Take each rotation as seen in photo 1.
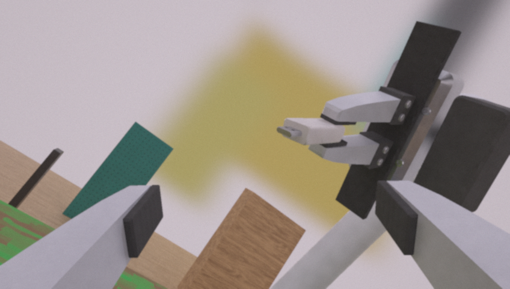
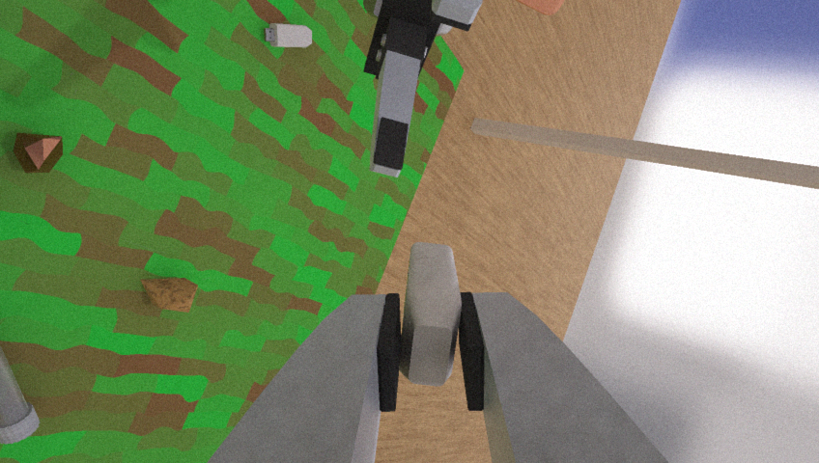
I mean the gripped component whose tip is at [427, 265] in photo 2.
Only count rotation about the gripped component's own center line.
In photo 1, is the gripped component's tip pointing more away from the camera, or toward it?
Toward
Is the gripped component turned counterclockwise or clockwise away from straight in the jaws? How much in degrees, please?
Counterclockwise, 8°
